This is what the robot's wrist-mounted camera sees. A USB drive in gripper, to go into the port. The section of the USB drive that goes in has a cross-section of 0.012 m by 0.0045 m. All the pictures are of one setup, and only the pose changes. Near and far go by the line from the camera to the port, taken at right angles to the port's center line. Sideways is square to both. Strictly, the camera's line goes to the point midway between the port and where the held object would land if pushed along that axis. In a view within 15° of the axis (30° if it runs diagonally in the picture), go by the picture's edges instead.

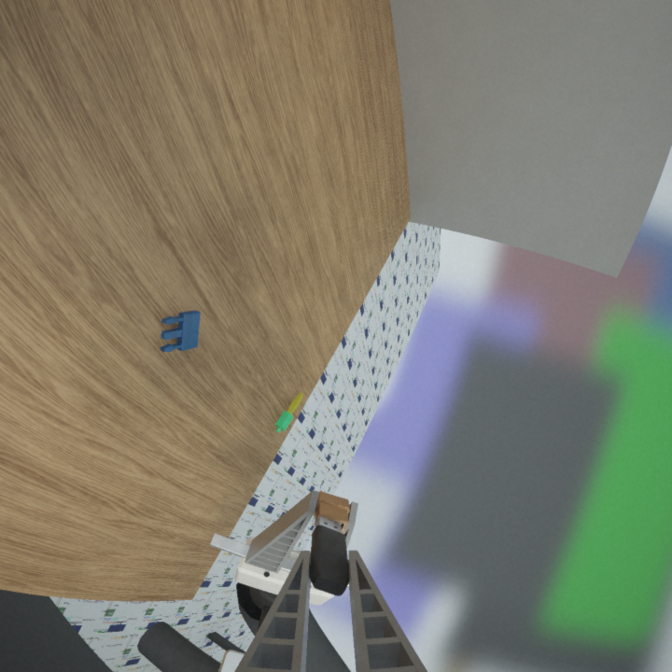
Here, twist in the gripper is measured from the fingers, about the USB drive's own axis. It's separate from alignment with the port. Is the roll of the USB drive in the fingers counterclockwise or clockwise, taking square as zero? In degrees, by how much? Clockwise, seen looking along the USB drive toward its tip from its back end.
26° clockwise
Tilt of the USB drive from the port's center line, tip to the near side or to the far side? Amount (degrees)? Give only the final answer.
2° to the far side
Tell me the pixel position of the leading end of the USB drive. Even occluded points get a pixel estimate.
(328, 523)

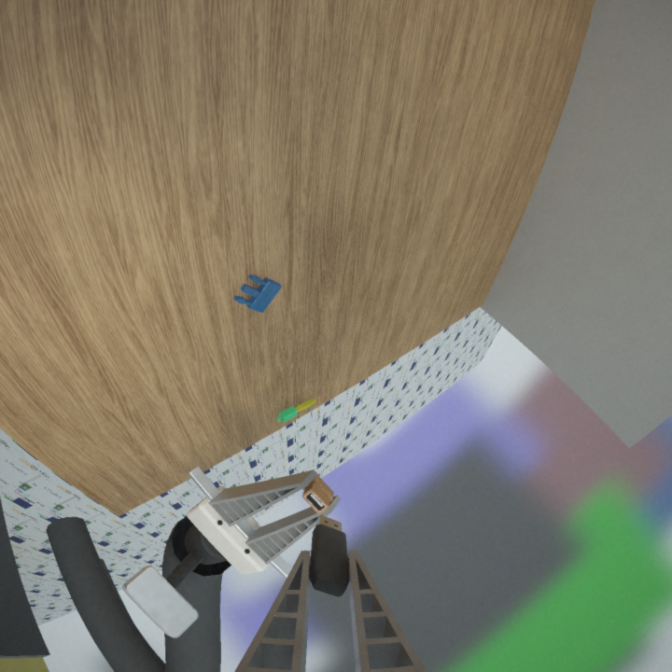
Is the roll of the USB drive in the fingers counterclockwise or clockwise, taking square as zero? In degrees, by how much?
25° clockwise
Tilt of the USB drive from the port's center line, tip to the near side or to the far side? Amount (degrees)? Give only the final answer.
4° to the near side
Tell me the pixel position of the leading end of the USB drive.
(329, 521)

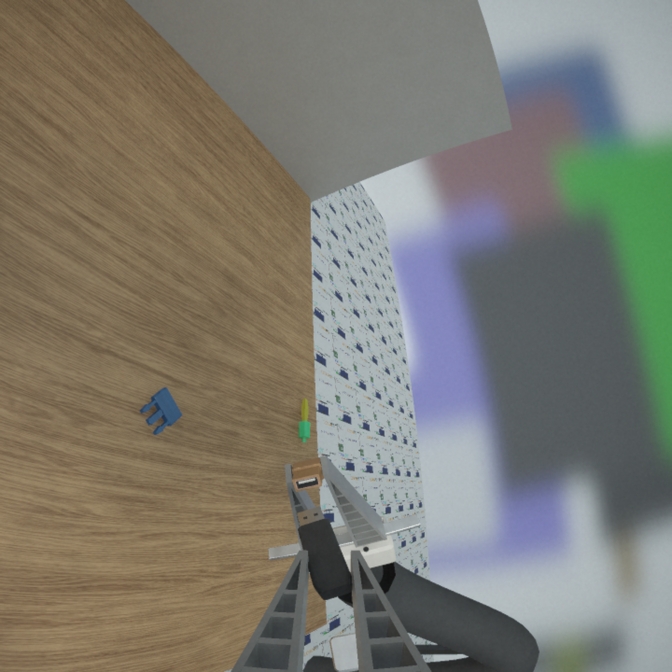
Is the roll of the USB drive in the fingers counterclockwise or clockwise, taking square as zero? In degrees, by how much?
14° counterclockwise
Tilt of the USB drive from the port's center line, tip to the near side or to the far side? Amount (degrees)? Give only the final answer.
8° to the near side
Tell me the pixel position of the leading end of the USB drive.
(309, 512)

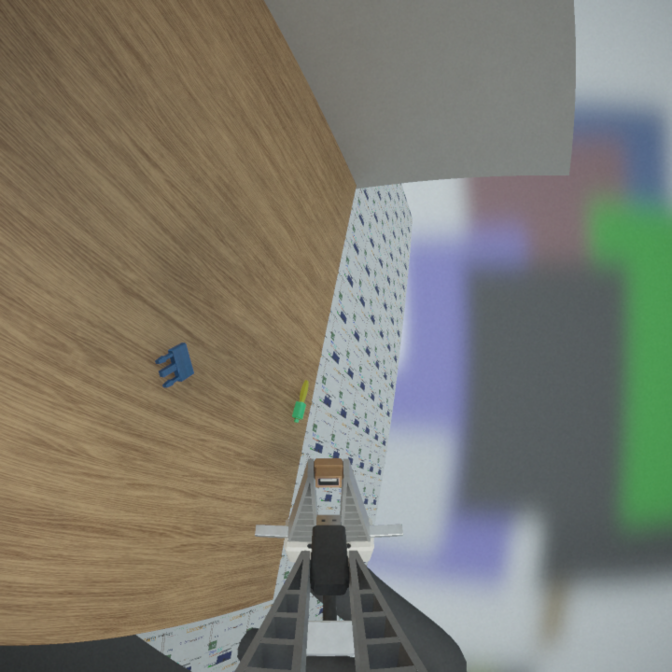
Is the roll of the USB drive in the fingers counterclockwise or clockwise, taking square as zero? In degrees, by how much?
0°
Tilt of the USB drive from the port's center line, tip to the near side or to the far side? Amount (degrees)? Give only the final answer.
0°
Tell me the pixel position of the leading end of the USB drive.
(328, 518)

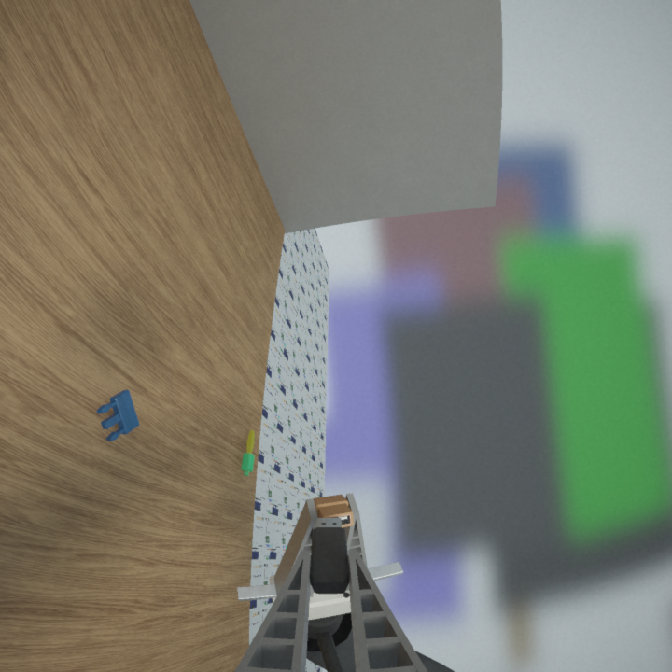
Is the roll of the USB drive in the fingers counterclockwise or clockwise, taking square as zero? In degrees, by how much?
0°
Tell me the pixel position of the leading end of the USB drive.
(329, 521)

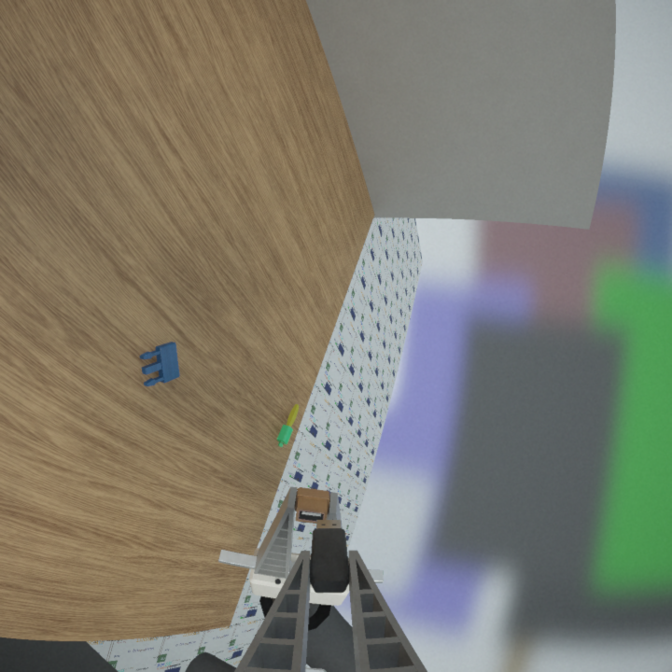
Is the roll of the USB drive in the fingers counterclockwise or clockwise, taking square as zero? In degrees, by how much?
0°
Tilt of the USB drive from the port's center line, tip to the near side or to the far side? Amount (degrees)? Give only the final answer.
0°
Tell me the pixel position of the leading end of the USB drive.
(328, 523)

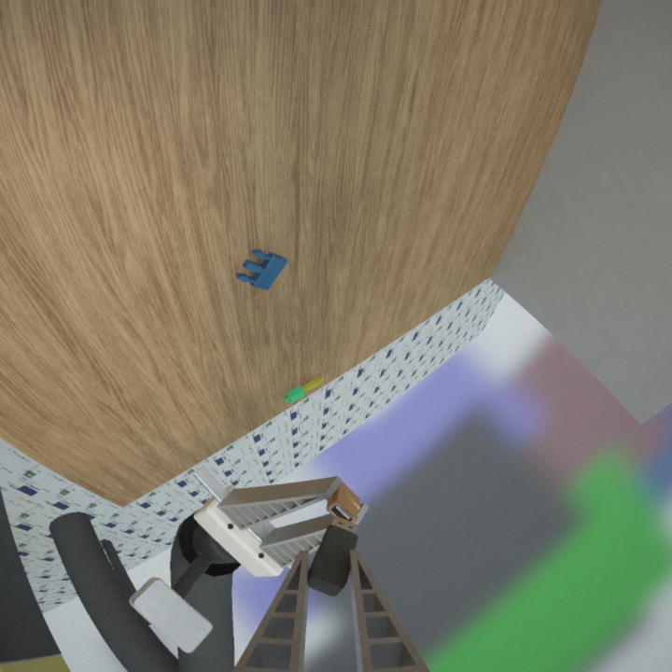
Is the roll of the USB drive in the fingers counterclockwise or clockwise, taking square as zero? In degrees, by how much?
21° clockwise
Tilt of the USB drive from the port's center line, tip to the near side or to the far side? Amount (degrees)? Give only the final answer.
1° to the far side
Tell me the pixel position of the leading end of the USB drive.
(345, 523)

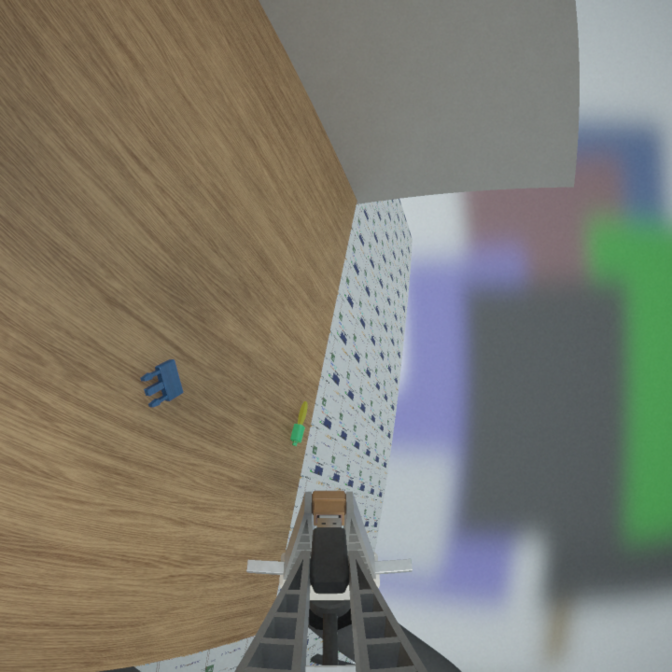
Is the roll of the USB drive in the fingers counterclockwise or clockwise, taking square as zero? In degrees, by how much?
0°
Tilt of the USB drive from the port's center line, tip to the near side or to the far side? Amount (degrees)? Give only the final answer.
0°
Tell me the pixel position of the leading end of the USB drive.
(329, 521)
